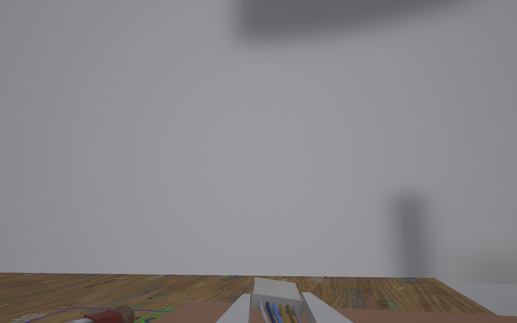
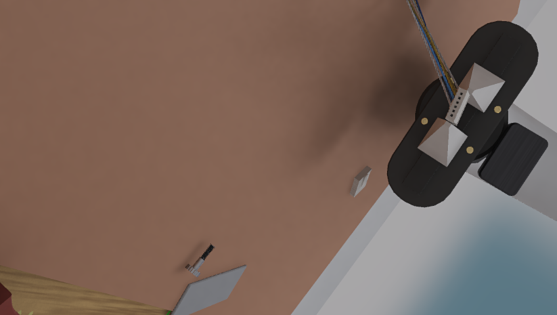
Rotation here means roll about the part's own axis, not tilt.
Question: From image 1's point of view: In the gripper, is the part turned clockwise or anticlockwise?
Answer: Clockwise
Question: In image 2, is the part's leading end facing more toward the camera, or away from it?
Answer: Toward
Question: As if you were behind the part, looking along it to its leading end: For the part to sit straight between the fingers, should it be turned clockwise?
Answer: No
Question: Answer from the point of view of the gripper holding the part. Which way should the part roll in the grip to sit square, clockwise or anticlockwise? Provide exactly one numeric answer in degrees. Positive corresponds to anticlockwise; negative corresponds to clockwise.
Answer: 10
